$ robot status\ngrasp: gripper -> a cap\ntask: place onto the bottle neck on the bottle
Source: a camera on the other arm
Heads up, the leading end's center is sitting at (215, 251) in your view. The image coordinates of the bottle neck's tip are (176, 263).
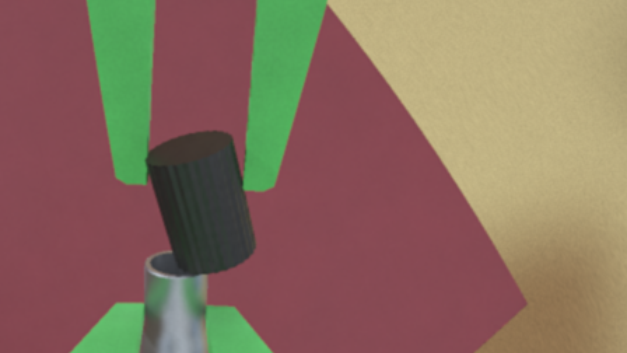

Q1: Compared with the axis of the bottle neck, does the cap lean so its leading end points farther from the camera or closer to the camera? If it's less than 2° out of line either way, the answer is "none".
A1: farther
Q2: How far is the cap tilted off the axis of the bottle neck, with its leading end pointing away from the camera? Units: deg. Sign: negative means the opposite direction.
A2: 5.6
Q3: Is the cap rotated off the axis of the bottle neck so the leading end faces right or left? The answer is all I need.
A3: right
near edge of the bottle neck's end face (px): (174, 277)
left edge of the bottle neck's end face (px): (144, 261)
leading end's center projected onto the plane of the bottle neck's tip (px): (214, 263)
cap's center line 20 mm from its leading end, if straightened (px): (220, 182)
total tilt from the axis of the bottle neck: 17.2°
